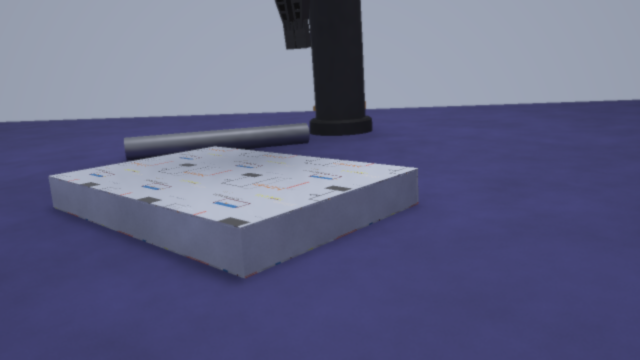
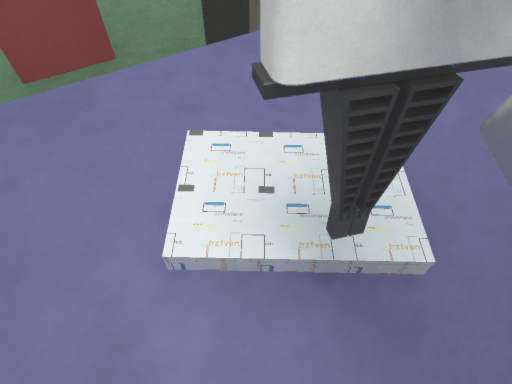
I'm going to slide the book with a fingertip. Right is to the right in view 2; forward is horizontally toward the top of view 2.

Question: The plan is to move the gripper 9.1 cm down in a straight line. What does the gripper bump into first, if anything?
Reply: Nothing
